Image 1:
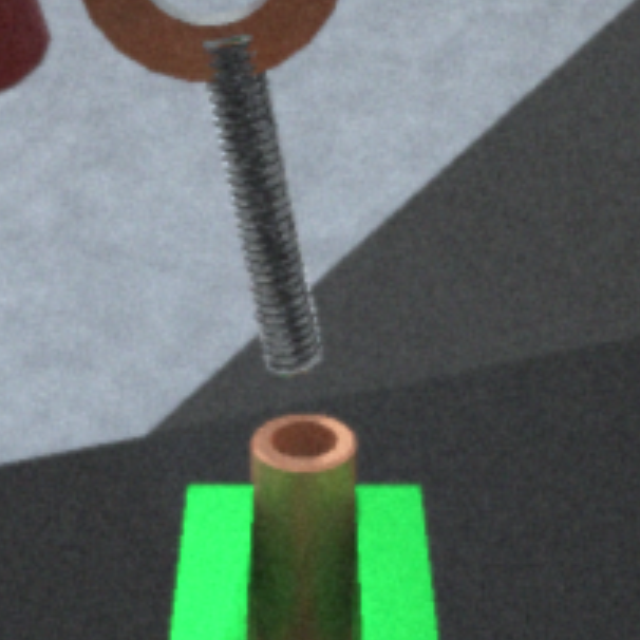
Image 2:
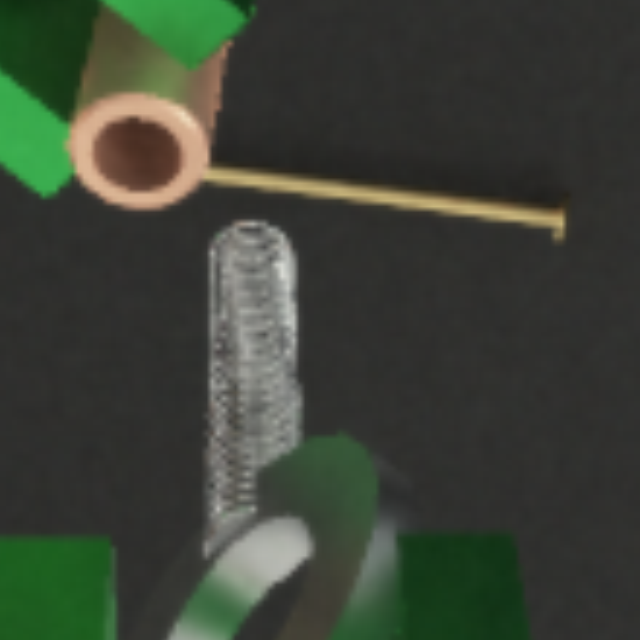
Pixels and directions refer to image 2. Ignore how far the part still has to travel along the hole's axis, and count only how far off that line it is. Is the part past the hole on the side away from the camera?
Yes

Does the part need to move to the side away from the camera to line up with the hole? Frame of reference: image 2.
No

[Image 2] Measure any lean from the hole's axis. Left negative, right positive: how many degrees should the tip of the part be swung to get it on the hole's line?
4°

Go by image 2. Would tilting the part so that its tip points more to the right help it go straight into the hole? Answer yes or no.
yes

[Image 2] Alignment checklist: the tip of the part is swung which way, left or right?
left

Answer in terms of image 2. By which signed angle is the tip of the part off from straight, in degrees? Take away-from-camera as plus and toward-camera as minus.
+9°

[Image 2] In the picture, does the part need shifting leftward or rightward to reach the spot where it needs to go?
It needs shifting leftward.

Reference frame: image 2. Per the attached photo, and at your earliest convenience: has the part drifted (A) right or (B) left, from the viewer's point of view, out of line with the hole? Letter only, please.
A
